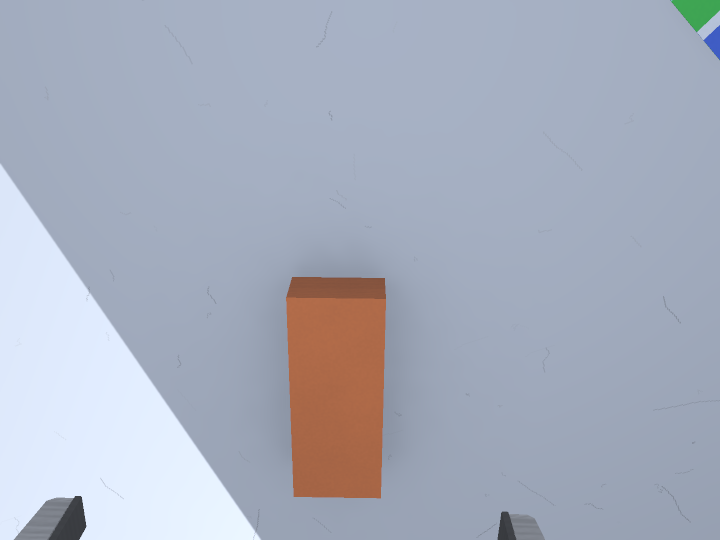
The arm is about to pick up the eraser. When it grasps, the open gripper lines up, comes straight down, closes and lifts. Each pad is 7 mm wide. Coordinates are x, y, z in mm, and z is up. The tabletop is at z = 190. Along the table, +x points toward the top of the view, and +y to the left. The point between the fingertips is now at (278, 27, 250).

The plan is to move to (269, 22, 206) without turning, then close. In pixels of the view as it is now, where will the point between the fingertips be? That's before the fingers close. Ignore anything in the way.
(335, 413)

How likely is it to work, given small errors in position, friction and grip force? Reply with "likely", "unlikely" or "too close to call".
unlikely
